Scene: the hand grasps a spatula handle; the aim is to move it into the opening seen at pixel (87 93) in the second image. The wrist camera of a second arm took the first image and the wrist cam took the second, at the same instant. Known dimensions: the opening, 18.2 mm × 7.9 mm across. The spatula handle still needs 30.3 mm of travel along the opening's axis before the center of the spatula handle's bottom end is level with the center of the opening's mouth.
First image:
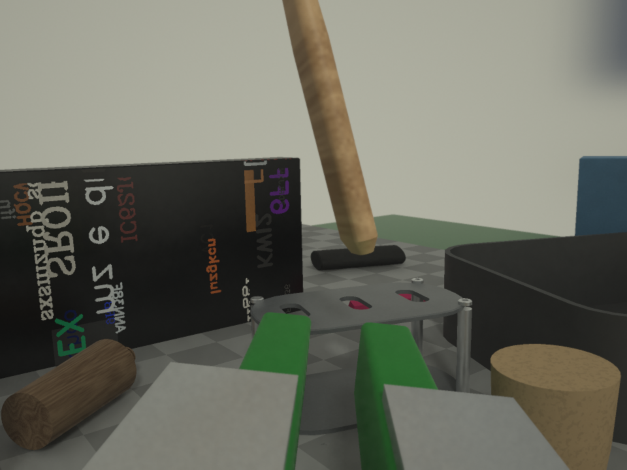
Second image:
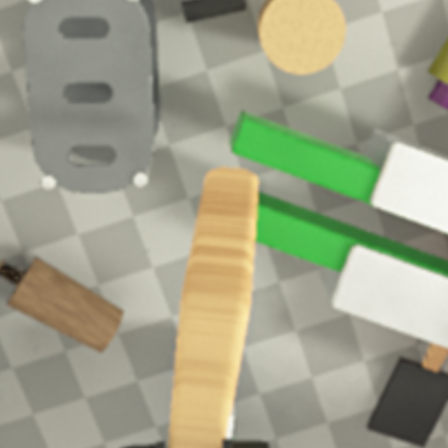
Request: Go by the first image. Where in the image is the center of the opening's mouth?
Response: (355, 302)
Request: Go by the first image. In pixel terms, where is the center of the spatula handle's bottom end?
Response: (362, 251)
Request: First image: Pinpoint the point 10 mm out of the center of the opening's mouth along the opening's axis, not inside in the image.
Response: (355, 276)
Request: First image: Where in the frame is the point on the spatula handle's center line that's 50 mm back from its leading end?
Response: (315, 66)
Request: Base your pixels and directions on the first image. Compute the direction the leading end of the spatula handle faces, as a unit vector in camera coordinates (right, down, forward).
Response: [0.25, 0.96, 0.13]
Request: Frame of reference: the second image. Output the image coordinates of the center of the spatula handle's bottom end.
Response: (232, 173)
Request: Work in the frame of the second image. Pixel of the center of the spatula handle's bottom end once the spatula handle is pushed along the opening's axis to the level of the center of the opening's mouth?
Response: (228, 143)
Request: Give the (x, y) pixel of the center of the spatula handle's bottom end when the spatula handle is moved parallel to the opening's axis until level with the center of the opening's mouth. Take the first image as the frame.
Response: (362, 358)
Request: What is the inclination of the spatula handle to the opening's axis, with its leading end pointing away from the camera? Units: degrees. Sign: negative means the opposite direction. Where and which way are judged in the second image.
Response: -13
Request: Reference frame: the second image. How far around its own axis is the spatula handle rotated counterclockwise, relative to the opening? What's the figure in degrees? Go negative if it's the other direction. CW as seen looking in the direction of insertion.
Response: -4
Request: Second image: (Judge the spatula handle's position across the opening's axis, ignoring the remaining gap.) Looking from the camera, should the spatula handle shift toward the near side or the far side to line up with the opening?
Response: Near side
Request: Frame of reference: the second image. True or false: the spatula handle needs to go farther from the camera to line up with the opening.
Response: False
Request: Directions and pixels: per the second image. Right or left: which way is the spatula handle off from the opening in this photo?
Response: It's off to the right.
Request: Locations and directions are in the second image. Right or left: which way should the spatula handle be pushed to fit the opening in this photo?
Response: It should be pushed to the left.
